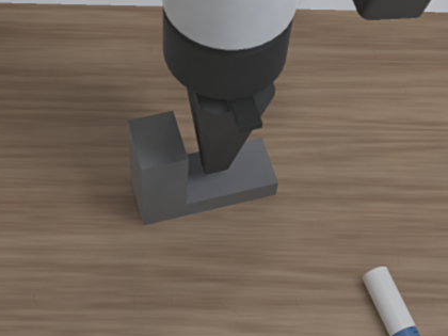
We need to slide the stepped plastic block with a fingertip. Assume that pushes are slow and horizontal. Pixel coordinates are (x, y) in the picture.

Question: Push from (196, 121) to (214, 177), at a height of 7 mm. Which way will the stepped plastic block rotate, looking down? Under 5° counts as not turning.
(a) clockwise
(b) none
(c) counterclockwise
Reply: a
